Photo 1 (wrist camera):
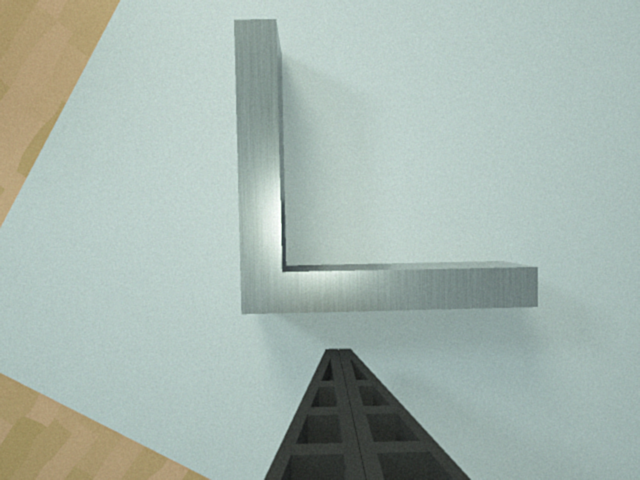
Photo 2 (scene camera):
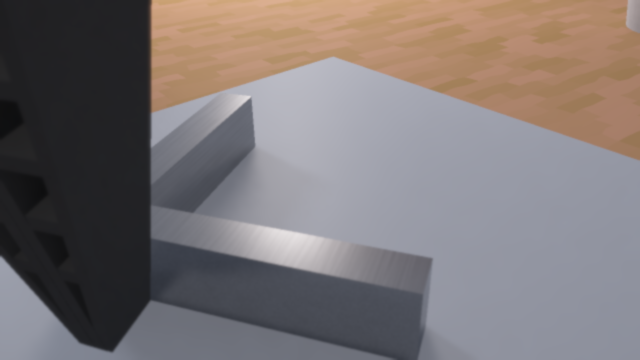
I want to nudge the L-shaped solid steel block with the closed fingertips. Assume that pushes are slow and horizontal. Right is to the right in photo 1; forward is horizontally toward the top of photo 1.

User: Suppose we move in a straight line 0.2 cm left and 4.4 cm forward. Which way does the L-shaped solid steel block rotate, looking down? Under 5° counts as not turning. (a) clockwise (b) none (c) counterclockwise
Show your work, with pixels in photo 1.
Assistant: The push goes from (338, 369) to (332, 255).
In photo 1, it goes mostly up.
The center of mass is at (329, 226).
The push's line passes through the center of mass.
Pushing up, through the center of mass, slides it with almost no turn.
Answer: b

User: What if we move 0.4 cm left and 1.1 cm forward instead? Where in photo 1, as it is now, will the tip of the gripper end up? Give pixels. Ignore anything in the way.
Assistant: (326, 340)

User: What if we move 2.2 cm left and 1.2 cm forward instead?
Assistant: (280, 339)

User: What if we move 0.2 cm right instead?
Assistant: (342, 369)
